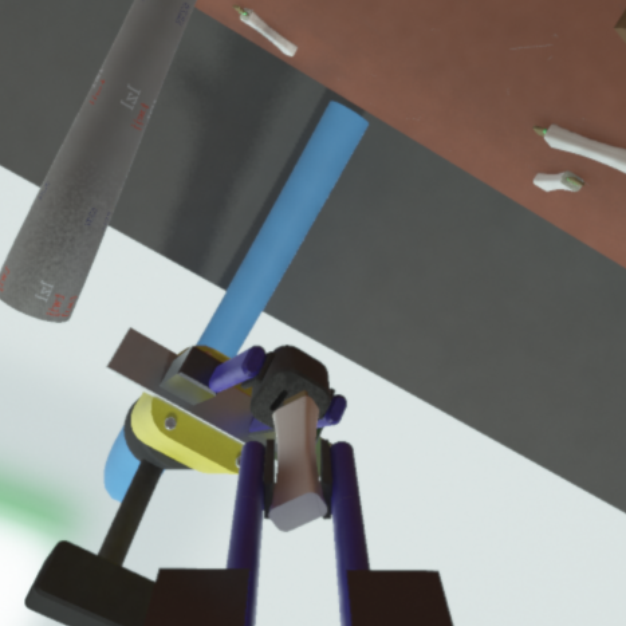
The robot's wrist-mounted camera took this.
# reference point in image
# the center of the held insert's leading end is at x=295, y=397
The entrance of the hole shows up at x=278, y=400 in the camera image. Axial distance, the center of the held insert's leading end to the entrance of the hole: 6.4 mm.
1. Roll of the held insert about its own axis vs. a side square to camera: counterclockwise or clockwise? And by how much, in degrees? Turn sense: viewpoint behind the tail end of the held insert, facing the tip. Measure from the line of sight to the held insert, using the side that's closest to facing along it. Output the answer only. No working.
29.5° counterclockwise
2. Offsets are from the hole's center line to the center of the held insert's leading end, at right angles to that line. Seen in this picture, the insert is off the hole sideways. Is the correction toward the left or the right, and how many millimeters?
Toward the left, 5 mm
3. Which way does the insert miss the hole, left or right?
right
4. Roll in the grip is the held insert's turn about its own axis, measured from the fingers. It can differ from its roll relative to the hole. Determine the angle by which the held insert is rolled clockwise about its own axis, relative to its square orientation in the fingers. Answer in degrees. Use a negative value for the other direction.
-30.3
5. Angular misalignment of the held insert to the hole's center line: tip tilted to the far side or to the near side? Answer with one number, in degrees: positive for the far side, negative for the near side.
0.5
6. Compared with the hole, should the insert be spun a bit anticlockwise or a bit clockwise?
anticlockwise
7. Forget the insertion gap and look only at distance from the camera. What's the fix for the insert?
Move it away from the camera.
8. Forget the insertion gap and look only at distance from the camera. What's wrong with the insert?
Too close to the camera.
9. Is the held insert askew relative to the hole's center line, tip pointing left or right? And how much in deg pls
0.7° left
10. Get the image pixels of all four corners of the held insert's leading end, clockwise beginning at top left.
x=282, y=401, x=305, y=389, x=308, y=393, x=285, y=405
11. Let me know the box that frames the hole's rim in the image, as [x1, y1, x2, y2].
[269, 390, 288, 411]
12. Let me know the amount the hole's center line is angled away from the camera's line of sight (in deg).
30.7
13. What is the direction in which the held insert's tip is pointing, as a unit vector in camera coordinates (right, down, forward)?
[0.02, -0.46, 0.89]
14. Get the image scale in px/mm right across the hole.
3.4
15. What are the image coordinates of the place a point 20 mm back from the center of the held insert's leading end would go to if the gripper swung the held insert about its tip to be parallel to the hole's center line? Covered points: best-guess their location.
x=295, y=437
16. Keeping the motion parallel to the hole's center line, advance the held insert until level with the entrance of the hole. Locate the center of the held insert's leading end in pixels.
x=295, y=386
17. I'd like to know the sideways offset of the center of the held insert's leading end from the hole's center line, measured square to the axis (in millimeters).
7
